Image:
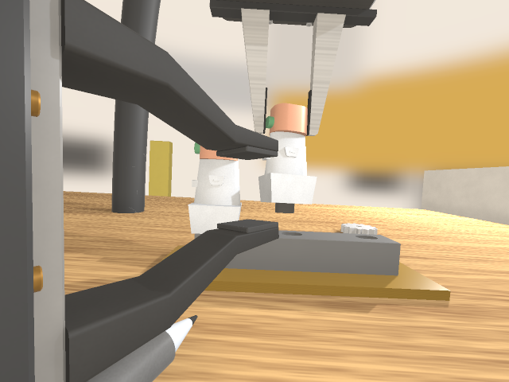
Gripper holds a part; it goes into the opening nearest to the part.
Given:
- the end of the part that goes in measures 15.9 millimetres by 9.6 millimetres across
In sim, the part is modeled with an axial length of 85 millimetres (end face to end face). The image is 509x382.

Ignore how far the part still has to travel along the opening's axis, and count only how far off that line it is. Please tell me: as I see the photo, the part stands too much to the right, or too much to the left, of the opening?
Too much to the left
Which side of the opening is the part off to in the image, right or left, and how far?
Left, 6.6 mm
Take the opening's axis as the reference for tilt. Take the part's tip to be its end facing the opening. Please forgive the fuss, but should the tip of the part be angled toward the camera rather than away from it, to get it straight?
No
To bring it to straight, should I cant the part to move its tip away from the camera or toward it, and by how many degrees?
Tip away from the camera, 6°
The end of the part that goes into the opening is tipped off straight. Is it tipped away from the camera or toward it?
toward
